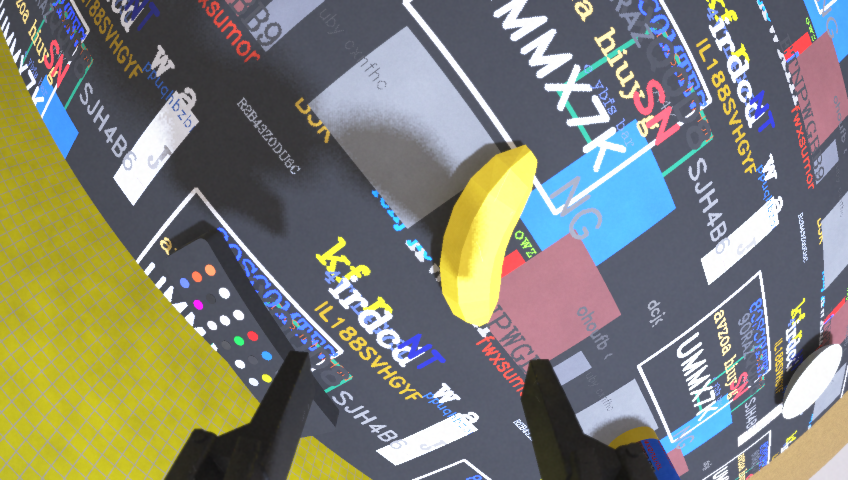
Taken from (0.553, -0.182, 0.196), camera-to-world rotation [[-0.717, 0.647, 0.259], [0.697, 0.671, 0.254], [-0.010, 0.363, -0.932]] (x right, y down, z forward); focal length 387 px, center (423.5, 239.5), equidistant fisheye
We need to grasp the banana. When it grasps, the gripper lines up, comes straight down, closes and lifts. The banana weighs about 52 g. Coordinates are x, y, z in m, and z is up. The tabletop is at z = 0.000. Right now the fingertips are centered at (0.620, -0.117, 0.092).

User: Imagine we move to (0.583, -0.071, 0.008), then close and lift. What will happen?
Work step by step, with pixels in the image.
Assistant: Open fingertips: (459, 285) and (589, 287)
Their height above the table: 0.008 m
Way in: a finger hits the banana at (457, 286).
Answer: A finger hits the banana on the way in.

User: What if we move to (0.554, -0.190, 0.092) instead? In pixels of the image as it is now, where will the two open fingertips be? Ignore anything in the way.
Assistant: (267, 83) and (549, 89)

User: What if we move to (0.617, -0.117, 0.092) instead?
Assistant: (317, 368) and (532, 375)
